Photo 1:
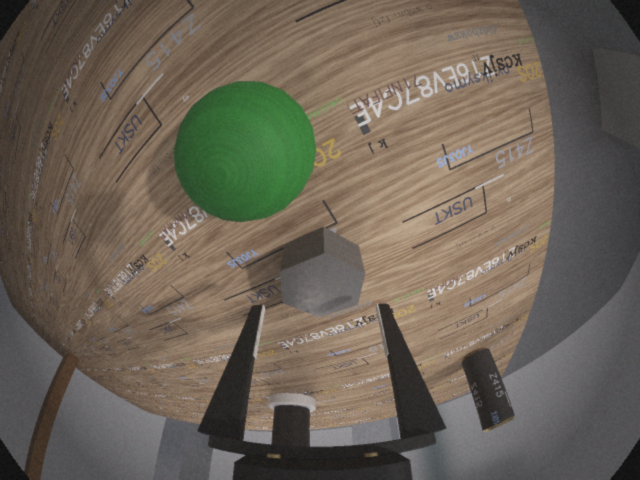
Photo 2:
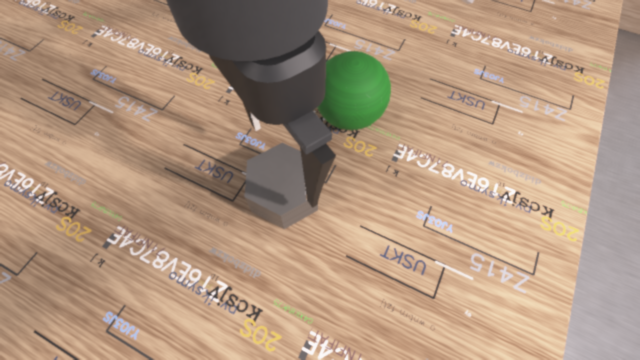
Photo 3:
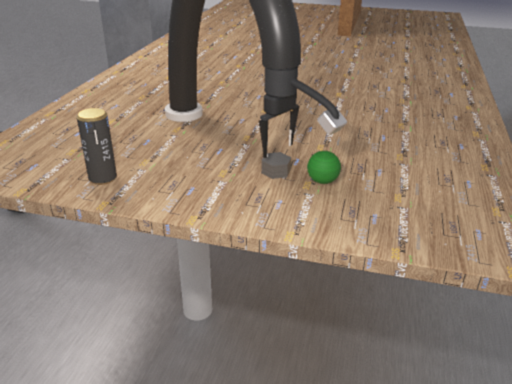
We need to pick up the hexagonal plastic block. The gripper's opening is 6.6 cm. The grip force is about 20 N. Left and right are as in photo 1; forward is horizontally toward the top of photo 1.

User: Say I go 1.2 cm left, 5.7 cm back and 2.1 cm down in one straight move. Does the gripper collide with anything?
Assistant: No.
